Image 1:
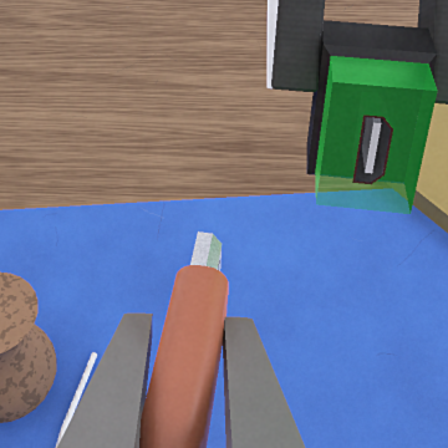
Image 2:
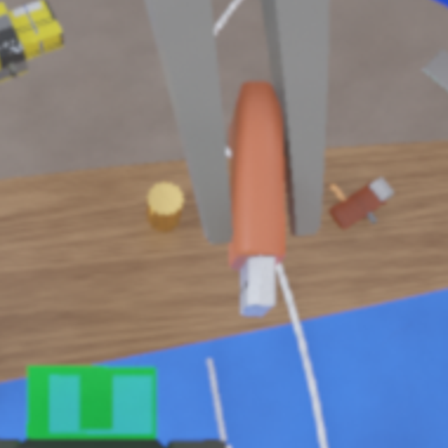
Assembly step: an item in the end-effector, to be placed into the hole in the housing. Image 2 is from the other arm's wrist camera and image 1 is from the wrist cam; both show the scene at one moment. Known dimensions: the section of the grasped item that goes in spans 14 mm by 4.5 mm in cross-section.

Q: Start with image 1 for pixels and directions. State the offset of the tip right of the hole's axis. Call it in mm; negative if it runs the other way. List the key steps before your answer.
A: Tip at [209, 260], hole at [373, 151]
Gap along the axis ≈ 12.1 mm
Pushed straight in, it lands at [215, 218]
Its miss has a component of 156.0 px left
Scale that way ≈ 5.26 px/mm
Offset = 156.0 / 5.26 = 29.7 mm
Final answer: -29.7

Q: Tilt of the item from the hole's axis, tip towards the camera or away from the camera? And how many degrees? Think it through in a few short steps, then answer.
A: If it were straight, the item would be seen about 44° from end-on
It's seen about 45° from end-on
Its back end leans 45 - 44 = 1° away from the camera, so its tip points towards the camera
Final answer: Towards, 1°

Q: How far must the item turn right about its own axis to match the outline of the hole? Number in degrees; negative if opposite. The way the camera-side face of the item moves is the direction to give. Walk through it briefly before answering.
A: Across its tip, its midline runs from [197, 259] to [221, 262]
Matched to the hole, that would run from [197, 259] to [221, 262]
So it's rolled about 0°
Final answer: 0

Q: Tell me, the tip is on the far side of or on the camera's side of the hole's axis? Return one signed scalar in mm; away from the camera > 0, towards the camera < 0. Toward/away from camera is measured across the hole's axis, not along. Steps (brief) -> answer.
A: Image 1: tip at [209, 260], hole at [373, 151]
Image 2: tip at [256, 311], hole at [96, 371]
Let g be the gap along the axis, d the offset away from image 1's camera, and s the offset to the right in image 1
s ≈ -29.6 mm
In image 1 it looks 16.6 mm out along the axis: 0.57 g + 0.8 d + 0.15 s = 16.6
In image 2 it looks 11.1 mm out along the axis: 1.0 g - 0.05 d = 11.1
Solving: g = 12.0 mm, d = 17.8 mm
Final answer: 17.8
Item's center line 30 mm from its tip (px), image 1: [180, 402]
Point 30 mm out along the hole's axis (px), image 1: [390, 267]
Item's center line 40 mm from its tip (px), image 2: [254, 110]
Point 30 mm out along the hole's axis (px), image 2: [98, 185]
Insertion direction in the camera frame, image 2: [0.00, 0.99, -0.16]
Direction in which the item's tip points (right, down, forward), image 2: [-0.03, 0.98, -0.18]
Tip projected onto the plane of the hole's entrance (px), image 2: [257, 376]
